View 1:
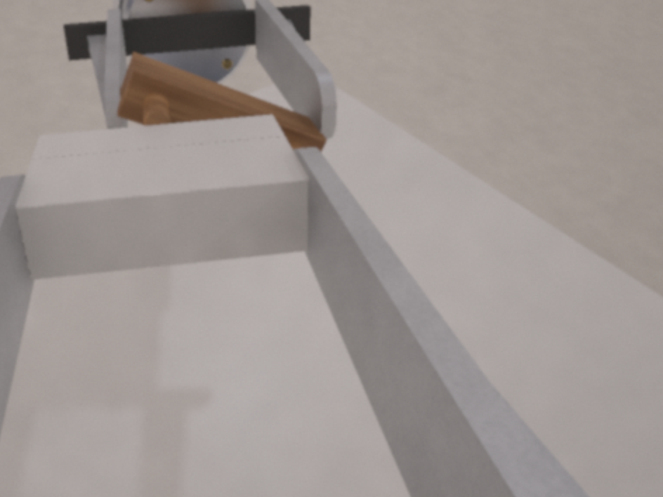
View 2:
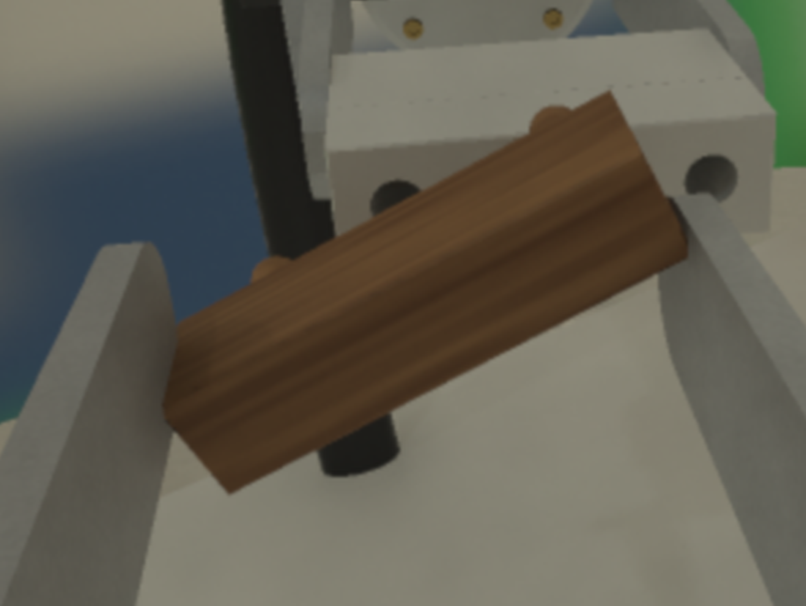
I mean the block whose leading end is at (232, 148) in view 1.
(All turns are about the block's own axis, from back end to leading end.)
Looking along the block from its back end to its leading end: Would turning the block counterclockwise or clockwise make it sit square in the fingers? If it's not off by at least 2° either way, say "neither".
Clockwise
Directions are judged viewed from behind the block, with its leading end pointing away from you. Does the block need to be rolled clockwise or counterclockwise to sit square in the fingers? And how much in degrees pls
Clockwise, 25.4°
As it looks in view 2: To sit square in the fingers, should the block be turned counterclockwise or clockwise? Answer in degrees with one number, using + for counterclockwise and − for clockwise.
-25.4
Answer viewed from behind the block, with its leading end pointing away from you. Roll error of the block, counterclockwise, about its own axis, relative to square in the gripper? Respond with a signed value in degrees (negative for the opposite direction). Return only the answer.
25.4
